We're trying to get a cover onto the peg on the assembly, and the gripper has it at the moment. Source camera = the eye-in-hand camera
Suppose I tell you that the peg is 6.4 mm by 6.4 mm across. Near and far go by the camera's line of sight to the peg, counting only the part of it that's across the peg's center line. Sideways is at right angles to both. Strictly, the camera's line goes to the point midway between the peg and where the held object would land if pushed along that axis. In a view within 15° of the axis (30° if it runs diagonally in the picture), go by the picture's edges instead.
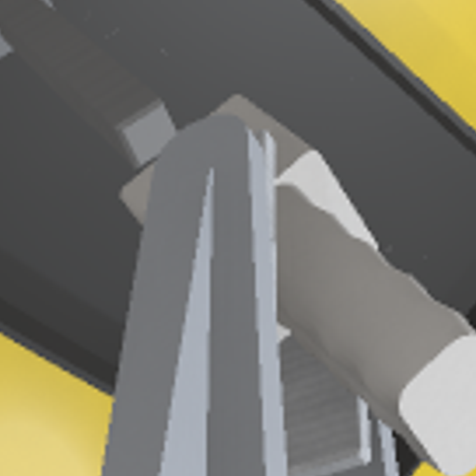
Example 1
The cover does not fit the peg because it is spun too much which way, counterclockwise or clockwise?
counterclockwise
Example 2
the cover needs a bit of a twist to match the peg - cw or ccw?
cw
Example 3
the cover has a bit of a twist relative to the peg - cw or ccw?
ccw
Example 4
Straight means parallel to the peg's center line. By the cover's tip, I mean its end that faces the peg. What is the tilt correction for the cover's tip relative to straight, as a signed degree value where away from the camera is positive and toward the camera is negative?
+2°
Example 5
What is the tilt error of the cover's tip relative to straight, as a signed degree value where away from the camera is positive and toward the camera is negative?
-2°
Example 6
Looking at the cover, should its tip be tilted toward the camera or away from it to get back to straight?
away
